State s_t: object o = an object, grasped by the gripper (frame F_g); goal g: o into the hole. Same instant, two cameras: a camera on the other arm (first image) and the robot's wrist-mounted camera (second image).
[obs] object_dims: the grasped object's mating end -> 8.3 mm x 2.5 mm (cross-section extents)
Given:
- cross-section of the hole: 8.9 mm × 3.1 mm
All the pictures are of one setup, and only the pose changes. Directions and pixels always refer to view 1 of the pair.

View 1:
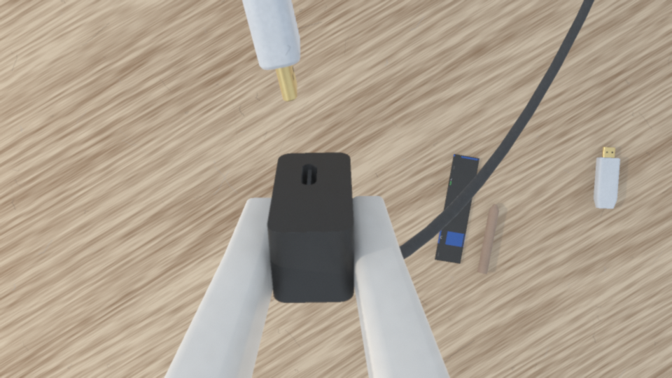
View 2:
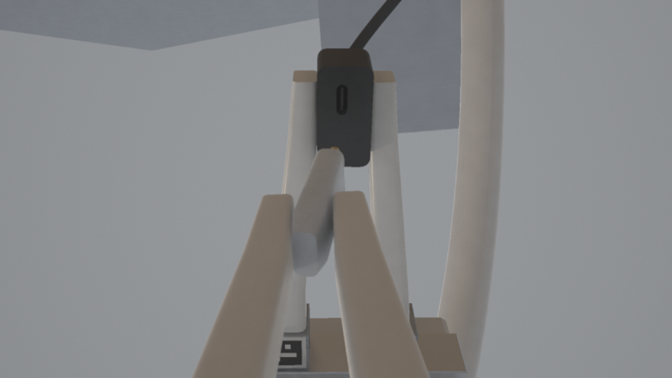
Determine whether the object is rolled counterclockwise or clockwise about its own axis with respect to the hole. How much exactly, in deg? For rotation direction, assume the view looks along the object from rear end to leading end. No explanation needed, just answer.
3° counterclockwise
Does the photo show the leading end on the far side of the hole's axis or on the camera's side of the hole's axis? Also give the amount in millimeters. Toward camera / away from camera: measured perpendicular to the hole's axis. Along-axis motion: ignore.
8 mm to the camera's side
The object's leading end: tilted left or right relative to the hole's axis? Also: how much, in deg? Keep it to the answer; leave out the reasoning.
10° right
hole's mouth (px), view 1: (309,174)
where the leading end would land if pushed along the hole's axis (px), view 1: (296,194)
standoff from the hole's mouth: 21 mm

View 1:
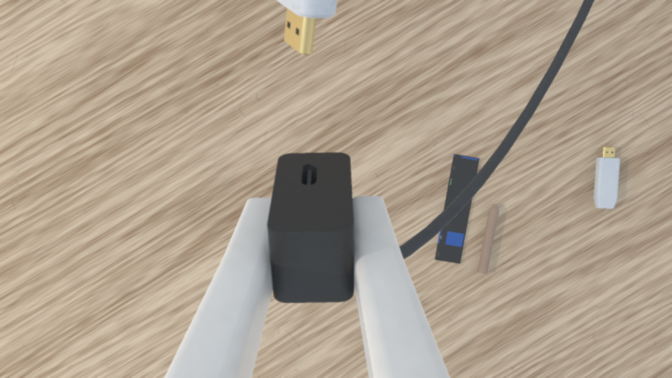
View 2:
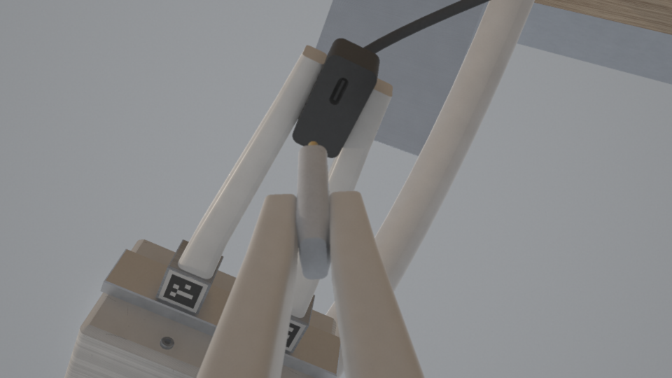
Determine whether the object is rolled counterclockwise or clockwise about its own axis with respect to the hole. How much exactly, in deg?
27° counterclockwise
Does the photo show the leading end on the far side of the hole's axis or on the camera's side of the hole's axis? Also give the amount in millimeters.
7 mm to the camera's side
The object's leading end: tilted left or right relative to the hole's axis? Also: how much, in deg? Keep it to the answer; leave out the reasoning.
9° left
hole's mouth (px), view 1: (309,174)
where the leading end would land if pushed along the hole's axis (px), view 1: (305,191)
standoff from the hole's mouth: 29 mm

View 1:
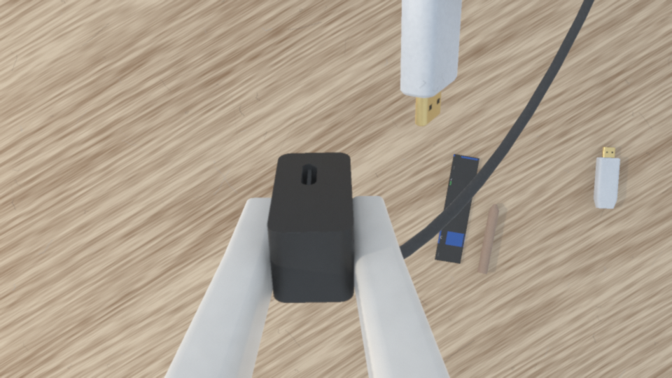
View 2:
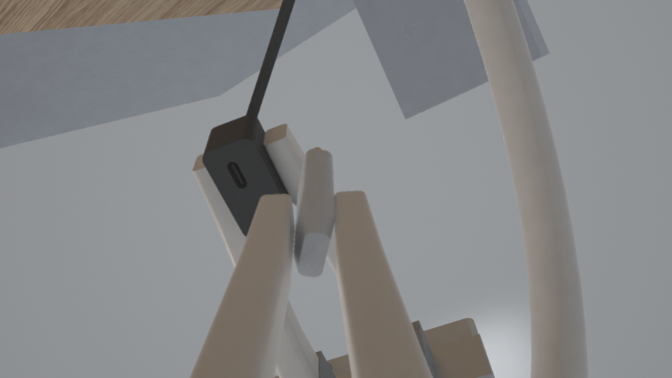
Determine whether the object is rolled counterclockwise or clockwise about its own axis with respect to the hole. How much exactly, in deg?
32° clockwise
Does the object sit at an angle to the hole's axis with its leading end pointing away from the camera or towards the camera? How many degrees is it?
1° towards
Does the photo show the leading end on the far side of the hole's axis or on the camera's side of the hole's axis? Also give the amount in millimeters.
3 mm to the far side
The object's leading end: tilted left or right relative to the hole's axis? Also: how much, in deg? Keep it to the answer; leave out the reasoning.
1° right
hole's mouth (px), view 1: (309,174)
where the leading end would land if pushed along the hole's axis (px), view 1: (424,168)
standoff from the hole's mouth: 11 mm

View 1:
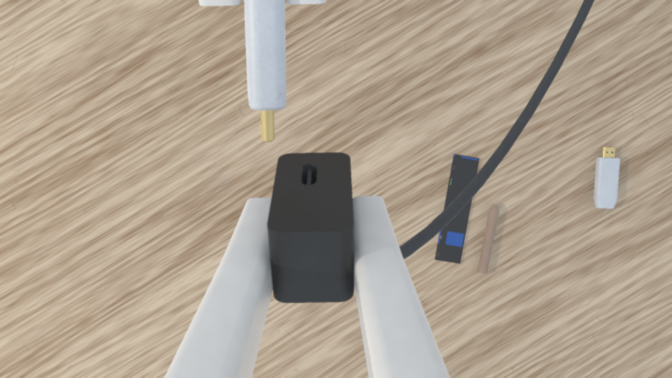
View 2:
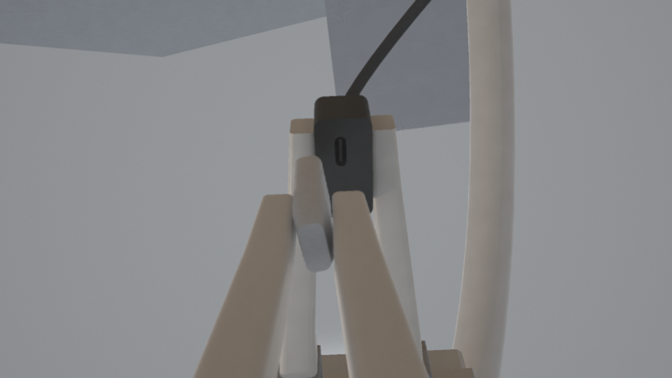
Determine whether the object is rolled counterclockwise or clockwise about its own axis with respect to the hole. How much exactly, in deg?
9° counterclockwise
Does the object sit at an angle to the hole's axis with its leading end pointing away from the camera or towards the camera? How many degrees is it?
7° towards
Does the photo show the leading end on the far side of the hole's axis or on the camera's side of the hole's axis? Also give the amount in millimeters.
0 mm
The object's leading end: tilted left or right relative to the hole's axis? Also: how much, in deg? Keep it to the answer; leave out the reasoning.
3° left
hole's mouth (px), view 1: (309,174)
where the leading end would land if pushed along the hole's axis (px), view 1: (270,176)
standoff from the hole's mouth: 9 mm

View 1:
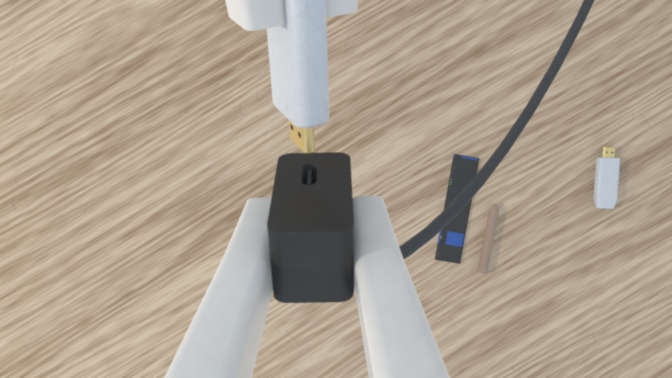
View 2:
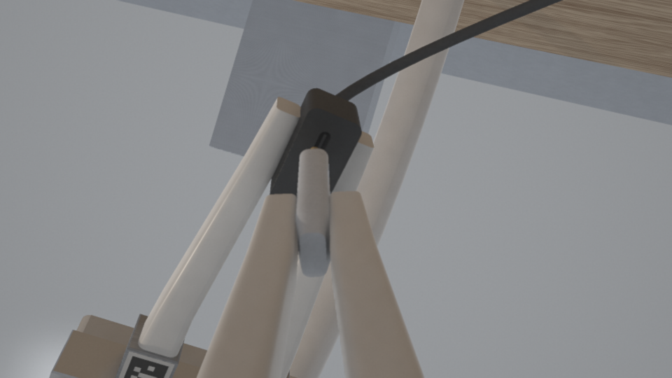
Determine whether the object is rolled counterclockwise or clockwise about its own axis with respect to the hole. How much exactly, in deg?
27° counterclockwise
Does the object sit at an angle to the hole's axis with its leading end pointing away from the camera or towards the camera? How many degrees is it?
2° away
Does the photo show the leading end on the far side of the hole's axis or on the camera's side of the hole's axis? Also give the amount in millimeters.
1 mm to the camera's side
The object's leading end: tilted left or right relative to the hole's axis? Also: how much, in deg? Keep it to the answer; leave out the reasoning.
0°
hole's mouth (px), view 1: (309,174)
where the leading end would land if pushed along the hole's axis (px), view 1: (304,177)
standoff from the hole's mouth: 7 mm
